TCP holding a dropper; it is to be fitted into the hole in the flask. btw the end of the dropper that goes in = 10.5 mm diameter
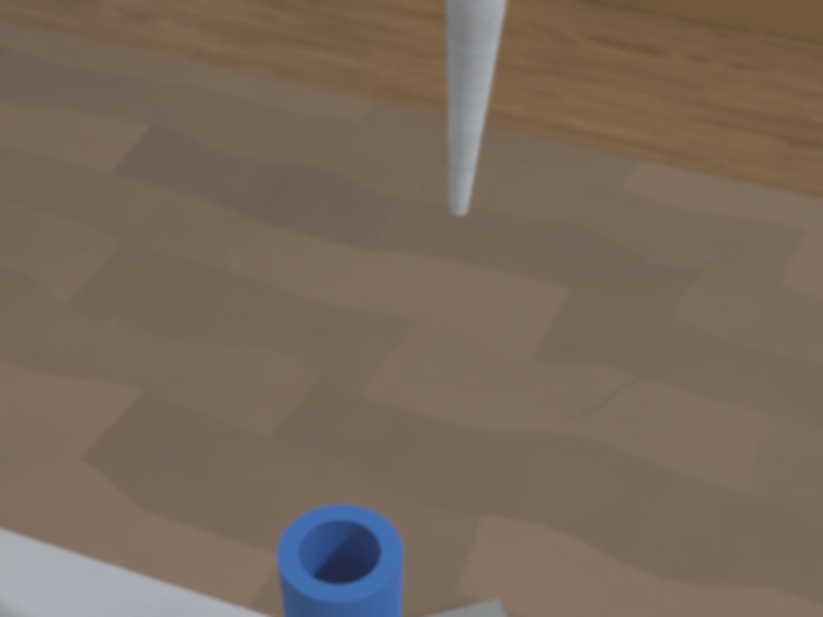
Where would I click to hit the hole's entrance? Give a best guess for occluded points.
(339, 551)
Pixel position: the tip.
(458, 209)
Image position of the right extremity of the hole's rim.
(381, 551)
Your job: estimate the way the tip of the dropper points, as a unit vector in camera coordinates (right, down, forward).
[0.00, 0.59, 0.80]
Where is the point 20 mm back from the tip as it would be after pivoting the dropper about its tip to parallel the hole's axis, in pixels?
(467, 55)
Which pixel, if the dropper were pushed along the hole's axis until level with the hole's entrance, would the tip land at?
(445, 451)
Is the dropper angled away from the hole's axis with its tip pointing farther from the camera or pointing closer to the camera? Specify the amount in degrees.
Farther, 3.0°
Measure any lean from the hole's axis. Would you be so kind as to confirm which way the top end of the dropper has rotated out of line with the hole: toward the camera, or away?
Toward
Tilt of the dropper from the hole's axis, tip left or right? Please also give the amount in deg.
Left, 1.1°
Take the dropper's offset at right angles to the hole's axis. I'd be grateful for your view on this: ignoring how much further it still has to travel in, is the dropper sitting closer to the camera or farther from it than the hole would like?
farther
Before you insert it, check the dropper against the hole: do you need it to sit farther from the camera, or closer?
Closer
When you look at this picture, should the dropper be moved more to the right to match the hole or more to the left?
left
